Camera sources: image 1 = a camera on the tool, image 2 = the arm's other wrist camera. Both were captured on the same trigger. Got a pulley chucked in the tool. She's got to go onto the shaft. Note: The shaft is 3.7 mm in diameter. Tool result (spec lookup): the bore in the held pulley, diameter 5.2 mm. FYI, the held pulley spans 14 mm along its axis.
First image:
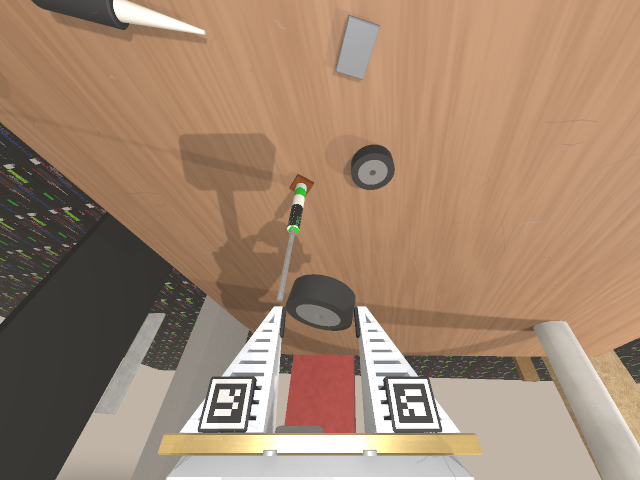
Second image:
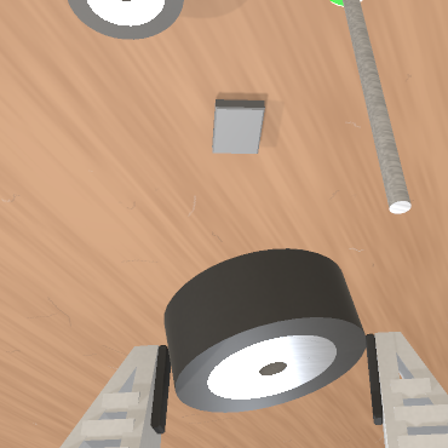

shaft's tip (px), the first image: [279, 300]
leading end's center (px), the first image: [324, 291]
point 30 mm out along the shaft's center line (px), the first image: [269, 350]
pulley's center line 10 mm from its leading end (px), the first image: [319, 308]
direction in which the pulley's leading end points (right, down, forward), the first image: [0.24, -0.73, 0.63]
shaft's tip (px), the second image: [400, 207]
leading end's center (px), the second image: [254, 299]
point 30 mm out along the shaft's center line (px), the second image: [441, 379]
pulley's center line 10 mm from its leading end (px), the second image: [267, 347]
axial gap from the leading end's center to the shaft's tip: 3.1 mm
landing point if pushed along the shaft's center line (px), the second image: [253, 285]
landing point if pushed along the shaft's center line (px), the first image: [324, 286]
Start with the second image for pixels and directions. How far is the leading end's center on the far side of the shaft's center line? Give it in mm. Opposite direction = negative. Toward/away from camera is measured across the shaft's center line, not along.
20.0
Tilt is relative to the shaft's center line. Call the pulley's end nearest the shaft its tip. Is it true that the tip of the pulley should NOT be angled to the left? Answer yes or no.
yes
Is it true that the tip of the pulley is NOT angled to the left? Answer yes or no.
no
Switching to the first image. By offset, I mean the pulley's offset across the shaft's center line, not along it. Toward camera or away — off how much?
23.6 mm toward the camera.
